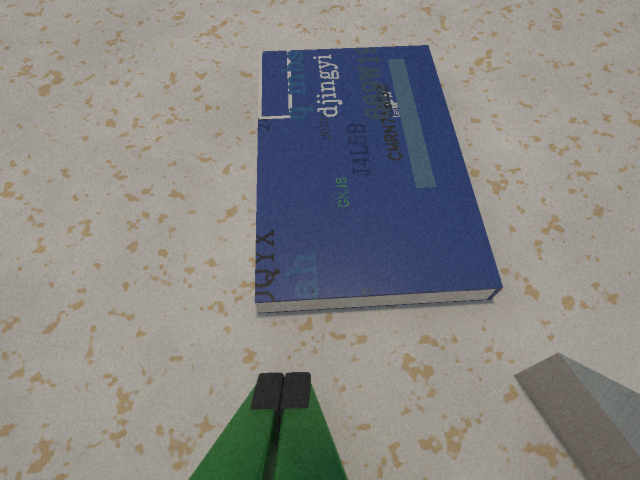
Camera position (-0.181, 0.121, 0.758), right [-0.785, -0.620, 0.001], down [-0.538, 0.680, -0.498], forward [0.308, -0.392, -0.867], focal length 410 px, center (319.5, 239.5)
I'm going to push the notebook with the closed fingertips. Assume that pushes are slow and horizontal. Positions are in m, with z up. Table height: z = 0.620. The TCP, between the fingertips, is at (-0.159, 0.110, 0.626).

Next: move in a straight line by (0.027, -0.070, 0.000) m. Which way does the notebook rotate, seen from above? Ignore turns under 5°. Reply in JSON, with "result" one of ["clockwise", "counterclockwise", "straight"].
{"result": "straight"}

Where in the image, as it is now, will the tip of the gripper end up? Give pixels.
(348, 198)

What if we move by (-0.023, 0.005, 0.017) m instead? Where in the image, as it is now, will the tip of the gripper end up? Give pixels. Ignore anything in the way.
(339, 454)

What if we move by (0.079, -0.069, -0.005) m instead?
(252, 147)
